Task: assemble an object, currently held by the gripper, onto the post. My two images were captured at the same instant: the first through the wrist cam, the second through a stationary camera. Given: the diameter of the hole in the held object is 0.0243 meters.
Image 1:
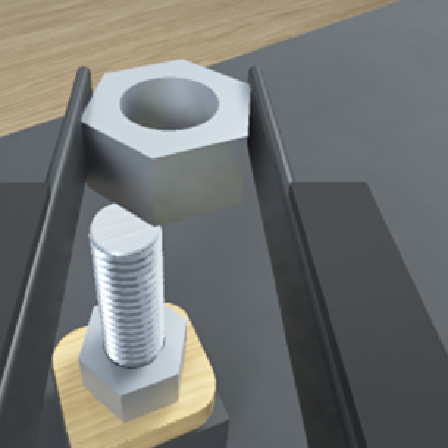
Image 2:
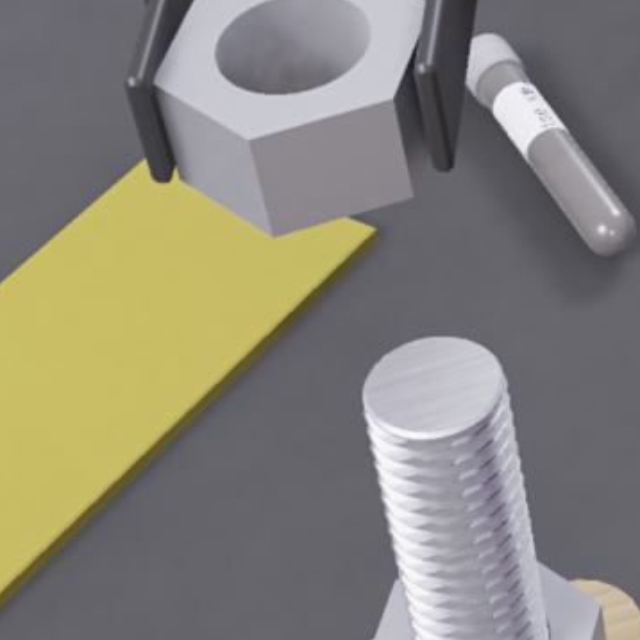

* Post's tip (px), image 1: [125, 225]
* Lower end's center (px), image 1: [169, 166]
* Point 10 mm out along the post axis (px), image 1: [123, 203]
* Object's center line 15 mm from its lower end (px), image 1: [169, 120]
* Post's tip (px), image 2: [432, 383]
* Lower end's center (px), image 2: [316, 141]
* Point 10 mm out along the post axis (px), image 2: [423, 339]
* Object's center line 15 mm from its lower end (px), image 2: [299, 69]
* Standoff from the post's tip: 3.89 cm
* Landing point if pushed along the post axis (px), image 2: [354, 320]
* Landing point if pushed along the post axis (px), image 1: [170, 263]
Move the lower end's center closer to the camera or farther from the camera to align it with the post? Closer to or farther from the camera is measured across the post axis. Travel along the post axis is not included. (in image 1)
Farther
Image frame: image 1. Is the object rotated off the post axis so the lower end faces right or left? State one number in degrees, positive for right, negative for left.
0
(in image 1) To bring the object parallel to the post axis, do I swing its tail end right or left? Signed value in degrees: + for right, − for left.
0
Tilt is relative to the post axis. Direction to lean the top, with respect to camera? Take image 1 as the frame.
Toward the camera.
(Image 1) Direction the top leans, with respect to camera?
Away from the camera.
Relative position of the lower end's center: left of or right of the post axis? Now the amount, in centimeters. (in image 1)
1.38 cm right
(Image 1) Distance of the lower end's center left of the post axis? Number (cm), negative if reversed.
-1.38
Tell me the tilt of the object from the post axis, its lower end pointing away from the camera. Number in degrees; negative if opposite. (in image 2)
2
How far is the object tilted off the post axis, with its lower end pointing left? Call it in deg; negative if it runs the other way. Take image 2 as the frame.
-1
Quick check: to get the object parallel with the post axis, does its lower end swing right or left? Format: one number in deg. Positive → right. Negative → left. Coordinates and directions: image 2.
-1
